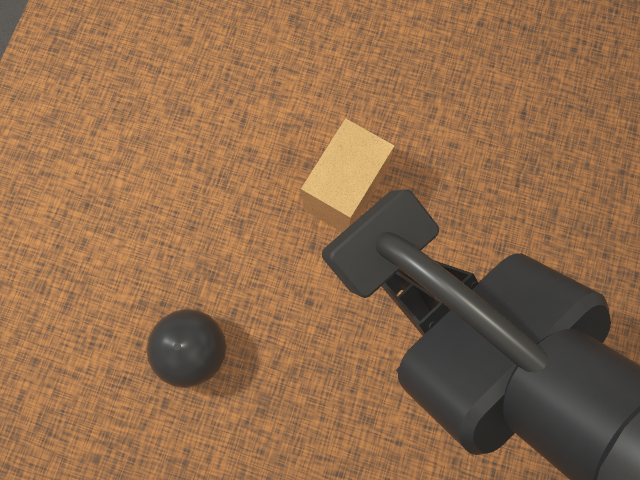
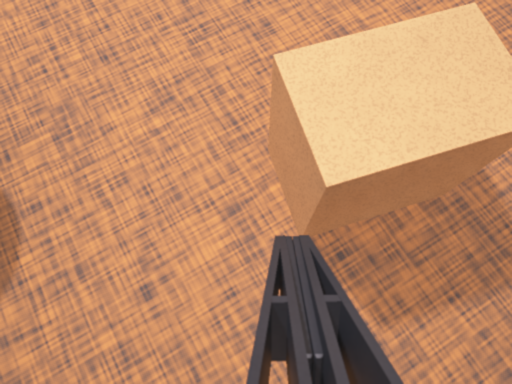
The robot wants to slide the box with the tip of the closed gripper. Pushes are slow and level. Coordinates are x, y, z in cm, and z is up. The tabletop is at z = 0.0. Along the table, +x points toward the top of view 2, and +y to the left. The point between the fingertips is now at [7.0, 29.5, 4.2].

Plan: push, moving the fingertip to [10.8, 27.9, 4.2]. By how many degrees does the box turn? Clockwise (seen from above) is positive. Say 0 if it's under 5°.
24
